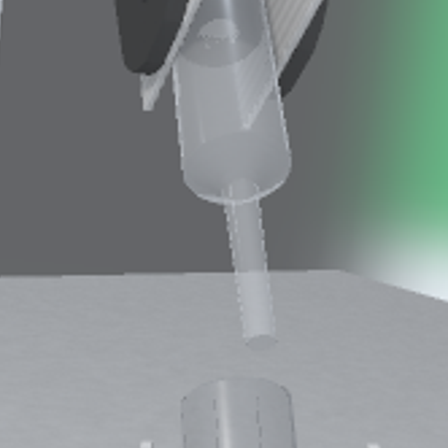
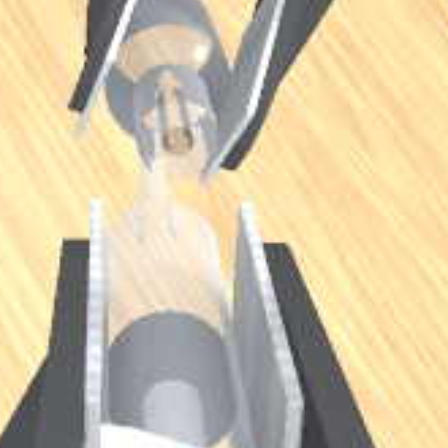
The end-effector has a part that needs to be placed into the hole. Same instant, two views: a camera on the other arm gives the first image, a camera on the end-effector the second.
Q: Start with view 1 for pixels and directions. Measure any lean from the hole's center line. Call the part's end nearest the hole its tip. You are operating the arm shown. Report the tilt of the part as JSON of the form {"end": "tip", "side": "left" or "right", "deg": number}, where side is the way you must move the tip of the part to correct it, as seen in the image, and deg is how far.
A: {"end": "tip", "side": "left", "deg": 2}
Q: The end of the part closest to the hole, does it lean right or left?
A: It leans right.
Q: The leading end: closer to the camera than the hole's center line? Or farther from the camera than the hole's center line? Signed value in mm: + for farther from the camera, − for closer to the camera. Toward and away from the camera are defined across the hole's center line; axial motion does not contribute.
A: 2
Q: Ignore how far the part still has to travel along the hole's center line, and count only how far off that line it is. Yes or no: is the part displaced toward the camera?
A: No
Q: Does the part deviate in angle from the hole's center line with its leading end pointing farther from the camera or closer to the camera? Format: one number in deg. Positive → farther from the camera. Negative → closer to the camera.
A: -4
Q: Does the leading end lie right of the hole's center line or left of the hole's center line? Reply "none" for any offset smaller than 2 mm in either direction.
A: Right
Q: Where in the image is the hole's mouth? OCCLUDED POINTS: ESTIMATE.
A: [235, 399]
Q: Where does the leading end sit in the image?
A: [261, 342]
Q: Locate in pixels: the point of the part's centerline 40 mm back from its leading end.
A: [222, 62]
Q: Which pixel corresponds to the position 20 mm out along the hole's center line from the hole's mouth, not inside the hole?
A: [222, 228]
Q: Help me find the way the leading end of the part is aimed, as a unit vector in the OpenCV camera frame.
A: [0.07, 0.84, -0.54]
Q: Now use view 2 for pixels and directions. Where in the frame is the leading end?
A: [151, 164]
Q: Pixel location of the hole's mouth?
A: [177, 141]
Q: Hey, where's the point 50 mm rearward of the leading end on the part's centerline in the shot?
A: [171, 398]
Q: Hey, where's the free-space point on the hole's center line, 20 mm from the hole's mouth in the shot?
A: [186, 194]
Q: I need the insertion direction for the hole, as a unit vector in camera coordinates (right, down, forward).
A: [0.03, -0.25, 0.97]
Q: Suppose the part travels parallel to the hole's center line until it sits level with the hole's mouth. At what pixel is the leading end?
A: [149, 146]
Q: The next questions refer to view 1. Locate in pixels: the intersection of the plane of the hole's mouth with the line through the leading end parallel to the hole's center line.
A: [266, 407]
